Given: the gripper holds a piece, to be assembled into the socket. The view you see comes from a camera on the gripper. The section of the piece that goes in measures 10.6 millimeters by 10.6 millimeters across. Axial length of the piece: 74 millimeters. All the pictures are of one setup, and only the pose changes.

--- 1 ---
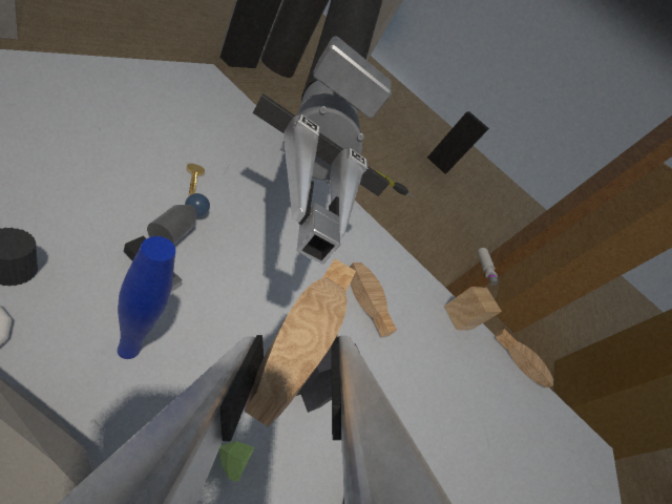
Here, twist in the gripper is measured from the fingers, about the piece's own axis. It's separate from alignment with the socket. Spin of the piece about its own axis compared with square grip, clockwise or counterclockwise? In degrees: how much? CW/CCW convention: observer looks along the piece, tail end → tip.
clockwise, 27.9°

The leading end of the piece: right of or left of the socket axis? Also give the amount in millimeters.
right, 9.9 mm

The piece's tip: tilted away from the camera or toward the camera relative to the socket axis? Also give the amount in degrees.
away, 13.7°

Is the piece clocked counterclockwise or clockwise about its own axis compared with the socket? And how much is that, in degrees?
counterclockwise, 9.3°

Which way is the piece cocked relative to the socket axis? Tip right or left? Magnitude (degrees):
right, 17.0°

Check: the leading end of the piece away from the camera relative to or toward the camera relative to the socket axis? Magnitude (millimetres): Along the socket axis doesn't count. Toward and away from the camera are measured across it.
away, 2.4 mm
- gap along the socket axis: 15.0 mm

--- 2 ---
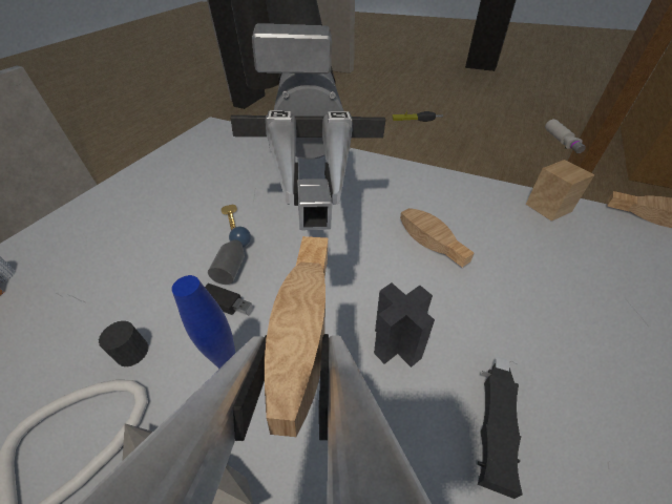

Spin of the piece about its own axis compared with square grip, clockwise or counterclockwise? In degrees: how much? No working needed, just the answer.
clockwise, 1.8°

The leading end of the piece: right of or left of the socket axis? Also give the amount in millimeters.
left, 1.4 mm

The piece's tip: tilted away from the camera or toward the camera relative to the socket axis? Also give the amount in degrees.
toward, 0.3°

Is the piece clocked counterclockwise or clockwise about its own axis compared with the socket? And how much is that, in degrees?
counterclockwise, 0.9°

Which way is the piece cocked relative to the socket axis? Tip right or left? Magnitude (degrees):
right, 10.5°

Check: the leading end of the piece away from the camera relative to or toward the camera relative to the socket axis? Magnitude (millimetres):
away, 0.1 mm
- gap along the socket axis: 22.6 mm

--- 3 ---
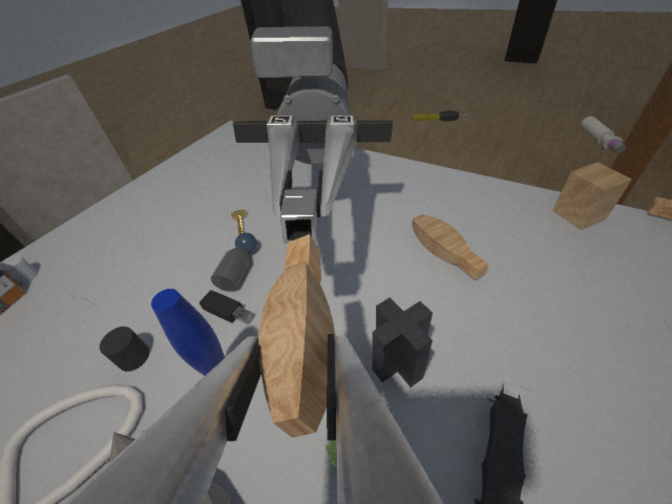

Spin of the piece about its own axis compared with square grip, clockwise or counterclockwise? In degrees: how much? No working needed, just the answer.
counterclockwise, 23.7°

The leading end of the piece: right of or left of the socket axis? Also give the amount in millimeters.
right, 3.0 mm

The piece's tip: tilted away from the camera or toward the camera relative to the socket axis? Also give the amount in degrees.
toward, 0.6°

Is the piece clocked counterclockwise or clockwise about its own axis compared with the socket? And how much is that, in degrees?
counterclockwise, 23.7°

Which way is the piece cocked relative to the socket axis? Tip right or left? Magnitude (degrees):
left, 0.7°
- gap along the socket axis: 11.9 mm

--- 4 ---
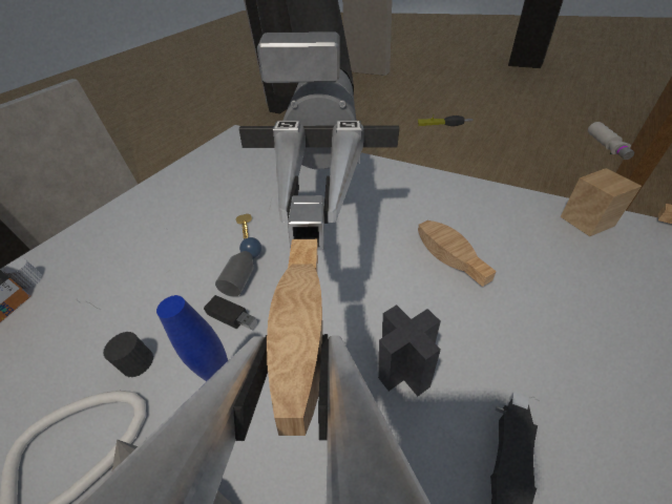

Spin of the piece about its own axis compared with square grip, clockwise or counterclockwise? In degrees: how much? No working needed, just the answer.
0.0°

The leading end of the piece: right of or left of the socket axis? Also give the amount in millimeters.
0.0 mm

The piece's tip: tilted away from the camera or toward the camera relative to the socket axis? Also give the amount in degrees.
0.0°

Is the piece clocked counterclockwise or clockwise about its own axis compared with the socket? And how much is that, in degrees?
0.0°

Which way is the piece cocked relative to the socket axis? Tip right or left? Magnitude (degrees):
0.0°

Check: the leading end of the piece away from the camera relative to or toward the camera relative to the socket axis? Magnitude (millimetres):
0.0 mm
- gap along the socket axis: 8.4 mm

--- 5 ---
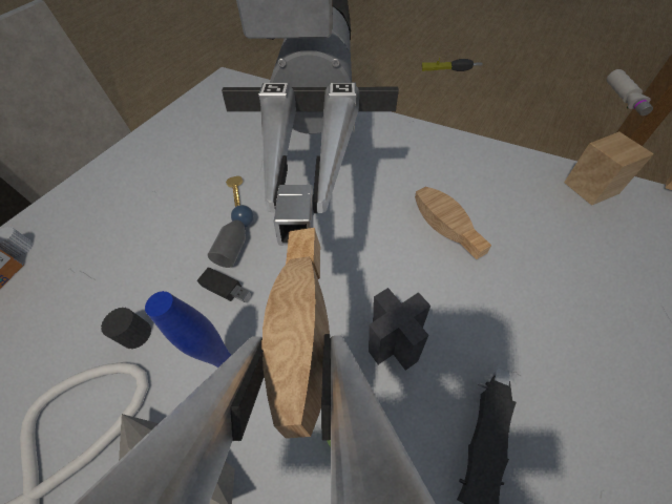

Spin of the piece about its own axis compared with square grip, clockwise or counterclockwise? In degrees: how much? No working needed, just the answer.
counterclockwise, 11.2°

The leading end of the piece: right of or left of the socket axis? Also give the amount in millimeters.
right, 5.0 mm

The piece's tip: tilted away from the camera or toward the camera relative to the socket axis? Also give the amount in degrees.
away, 3.6°

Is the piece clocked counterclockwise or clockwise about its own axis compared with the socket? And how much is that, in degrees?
counterclockwise, 11.2°

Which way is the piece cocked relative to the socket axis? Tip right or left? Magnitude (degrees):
right, 0.4°

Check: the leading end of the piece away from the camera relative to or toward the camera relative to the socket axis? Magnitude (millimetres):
toward, 2.4 mm
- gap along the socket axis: 4.5 mm

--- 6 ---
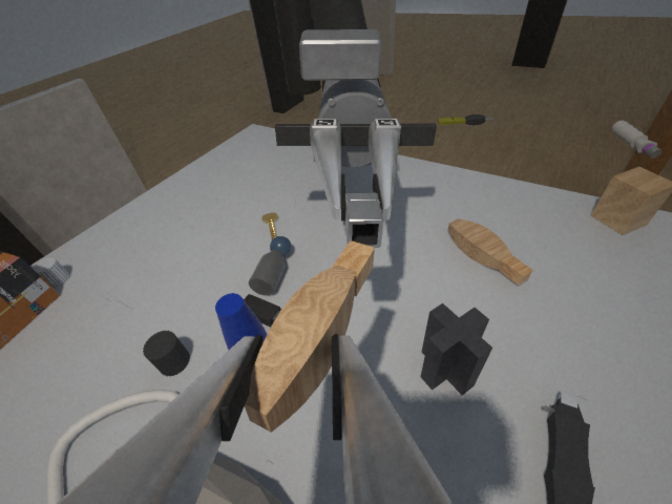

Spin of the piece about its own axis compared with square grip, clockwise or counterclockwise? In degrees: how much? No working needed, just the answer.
counterclockwise, 0.3°

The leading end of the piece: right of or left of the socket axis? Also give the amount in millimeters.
left, 2.3 mm

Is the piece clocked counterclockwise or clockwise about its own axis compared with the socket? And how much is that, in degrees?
0.0°

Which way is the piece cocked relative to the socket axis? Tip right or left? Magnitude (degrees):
right, 26.1°
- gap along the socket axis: 13.2 mm

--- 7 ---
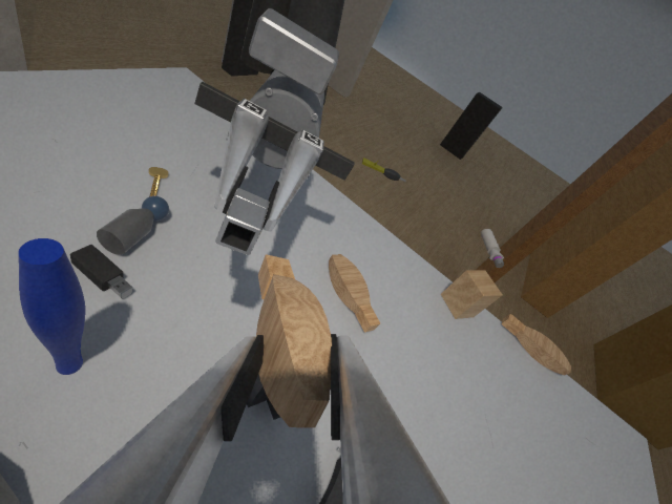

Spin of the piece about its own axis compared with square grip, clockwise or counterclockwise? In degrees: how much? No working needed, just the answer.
clockwise, 23.3°

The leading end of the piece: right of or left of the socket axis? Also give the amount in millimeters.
right, 17.5 mm

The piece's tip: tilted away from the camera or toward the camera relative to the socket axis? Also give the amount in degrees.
away, 14.2°

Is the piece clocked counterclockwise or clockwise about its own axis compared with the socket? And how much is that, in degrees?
counterclockwise, 4.3°

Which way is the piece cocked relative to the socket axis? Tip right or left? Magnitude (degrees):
left, 11.0°

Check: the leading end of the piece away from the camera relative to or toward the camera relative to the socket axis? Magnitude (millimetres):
away, 9.3 mm
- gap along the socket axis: 2.3 mm
